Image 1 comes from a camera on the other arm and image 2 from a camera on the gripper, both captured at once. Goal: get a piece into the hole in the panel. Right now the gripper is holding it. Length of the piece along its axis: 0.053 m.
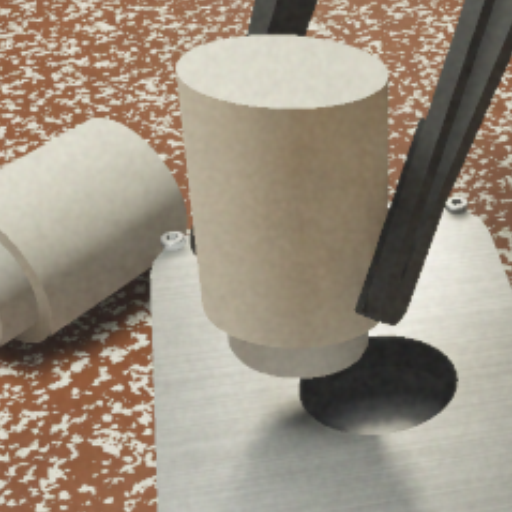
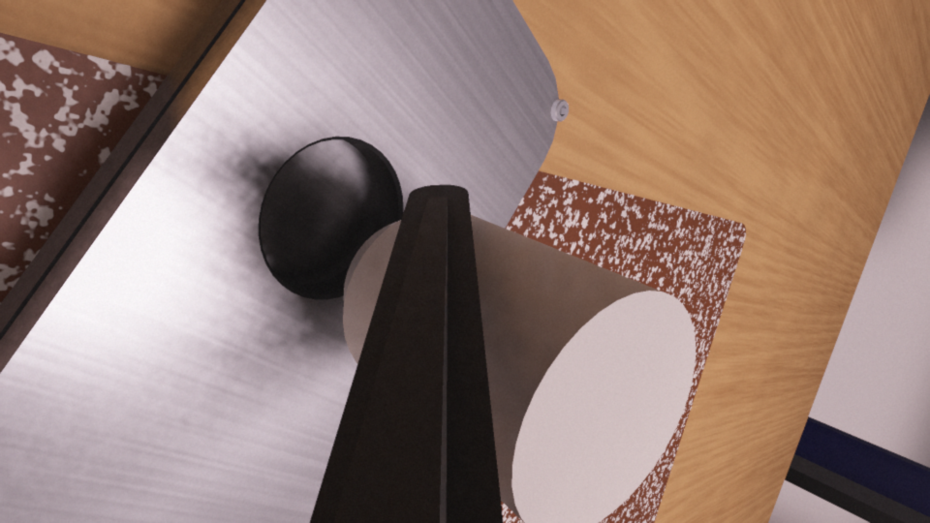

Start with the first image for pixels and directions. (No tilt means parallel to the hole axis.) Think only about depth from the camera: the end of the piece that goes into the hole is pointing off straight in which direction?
Toward the camera
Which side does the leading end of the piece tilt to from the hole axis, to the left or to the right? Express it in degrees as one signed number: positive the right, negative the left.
-6.0
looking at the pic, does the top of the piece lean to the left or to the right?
right
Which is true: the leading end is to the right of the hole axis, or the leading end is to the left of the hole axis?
left
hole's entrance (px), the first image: (378, 382)
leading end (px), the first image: (299, 343)
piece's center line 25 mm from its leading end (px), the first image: (292, 225)
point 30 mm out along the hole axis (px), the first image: (362, 255)
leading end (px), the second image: (403, 282)
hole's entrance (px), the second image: (337, 220)
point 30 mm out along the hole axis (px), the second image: (441, 265)
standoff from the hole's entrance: 9.8 mm
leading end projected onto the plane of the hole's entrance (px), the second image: (374, 268)
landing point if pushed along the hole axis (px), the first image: (306, 382)
